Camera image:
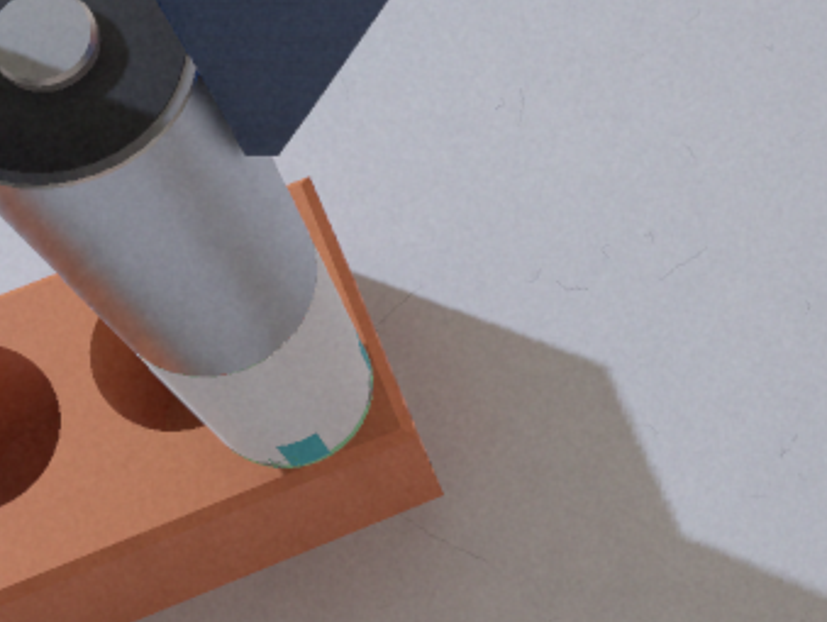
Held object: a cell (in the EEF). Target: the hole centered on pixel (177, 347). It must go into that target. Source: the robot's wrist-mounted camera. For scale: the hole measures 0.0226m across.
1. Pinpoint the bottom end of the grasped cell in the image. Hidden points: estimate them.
(289, 387)
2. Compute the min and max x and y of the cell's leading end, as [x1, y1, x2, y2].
[204, 308, 373, 469]
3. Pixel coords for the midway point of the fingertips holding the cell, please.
(113, 137)
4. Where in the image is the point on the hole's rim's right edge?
(265, 347)
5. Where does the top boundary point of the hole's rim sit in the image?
(183, 265)
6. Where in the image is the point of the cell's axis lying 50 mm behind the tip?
(149, 189)
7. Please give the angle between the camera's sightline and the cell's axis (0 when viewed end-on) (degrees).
23°
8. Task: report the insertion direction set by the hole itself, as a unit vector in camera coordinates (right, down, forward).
[0.00, 0.20, 0.98]
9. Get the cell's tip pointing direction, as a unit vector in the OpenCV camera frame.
[0.00, 0.20, 0.98]
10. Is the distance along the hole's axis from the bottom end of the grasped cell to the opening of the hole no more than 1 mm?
No
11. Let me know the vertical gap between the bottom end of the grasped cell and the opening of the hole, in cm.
0.44 cm
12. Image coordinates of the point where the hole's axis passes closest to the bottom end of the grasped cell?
(166, 334)
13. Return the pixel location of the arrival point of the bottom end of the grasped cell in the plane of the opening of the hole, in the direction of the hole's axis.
(297, 399)
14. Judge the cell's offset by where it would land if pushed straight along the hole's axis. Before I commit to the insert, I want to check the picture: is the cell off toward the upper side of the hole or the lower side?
It's off toward the lower side in the picture.
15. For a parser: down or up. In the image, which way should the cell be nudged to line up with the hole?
up
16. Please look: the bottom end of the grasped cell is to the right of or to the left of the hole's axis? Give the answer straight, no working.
Right
